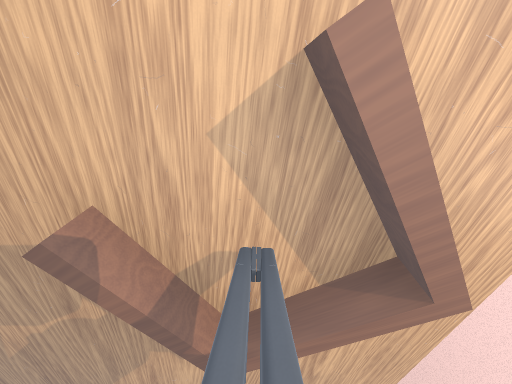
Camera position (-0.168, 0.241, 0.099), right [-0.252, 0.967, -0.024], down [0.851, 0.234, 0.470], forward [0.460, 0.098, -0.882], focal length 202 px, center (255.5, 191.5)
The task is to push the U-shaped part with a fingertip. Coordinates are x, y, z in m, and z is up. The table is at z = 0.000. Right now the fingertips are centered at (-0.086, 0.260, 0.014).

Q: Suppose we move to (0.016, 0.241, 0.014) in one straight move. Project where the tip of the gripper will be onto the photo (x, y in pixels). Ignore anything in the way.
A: (199, 339)

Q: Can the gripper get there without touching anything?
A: No.
